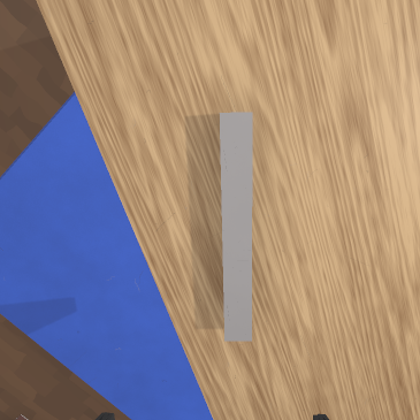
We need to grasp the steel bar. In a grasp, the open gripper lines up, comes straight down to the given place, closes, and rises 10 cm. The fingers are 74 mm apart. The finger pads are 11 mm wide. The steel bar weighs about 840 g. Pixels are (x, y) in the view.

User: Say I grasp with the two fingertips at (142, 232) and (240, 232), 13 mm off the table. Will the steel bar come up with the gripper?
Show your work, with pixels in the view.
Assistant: Way in: a finger hits the steel bar at (240, 245).
Answer: No.
